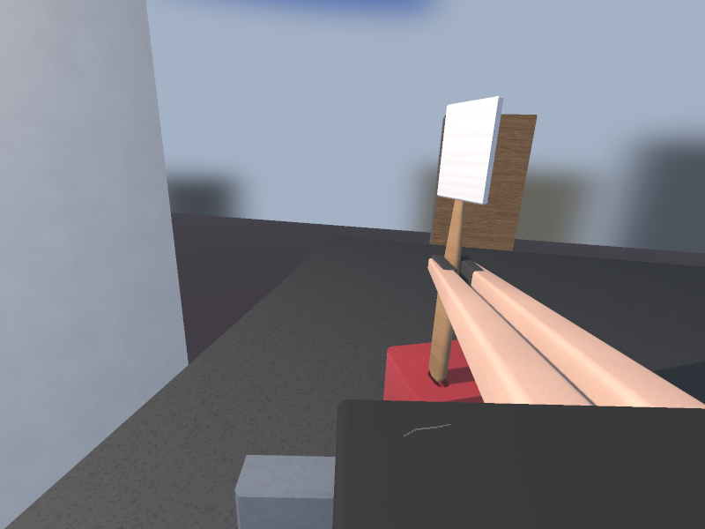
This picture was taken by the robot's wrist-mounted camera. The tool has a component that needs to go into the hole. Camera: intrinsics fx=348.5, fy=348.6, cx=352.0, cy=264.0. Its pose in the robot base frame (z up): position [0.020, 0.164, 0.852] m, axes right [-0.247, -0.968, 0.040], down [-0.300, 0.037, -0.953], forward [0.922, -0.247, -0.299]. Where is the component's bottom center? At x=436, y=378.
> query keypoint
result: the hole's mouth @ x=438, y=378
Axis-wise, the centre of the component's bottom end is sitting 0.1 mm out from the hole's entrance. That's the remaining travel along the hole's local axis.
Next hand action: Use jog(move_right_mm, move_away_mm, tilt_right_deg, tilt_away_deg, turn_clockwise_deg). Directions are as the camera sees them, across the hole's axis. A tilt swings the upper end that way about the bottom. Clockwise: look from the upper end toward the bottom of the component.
jog(0.8, 0.2, 0, 0, 9)
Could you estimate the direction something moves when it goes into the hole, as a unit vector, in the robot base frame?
[0.00, 0.00, -1.00]
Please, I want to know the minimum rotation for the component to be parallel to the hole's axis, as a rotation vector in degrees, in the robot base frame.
[0, 0, 0]
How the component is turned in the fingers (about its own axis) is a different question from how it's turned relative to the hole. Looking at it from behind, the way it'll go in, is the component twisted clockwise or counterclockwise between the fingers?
counterclockwise
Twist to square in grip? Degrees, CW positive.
+23°
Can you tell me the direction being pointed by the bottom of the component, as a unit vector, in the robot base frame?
[0.00, 0.00, -1.00]
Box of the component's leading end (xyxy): [431, 374, 442, 382]
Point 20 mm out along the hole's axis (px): x=442, y=344
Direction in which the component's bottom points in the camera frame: [-0.04, 0.95, 0.30]
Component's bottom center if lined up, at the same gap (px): x=438, y=378
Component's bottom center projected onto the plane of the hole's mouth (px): x=436, y=378
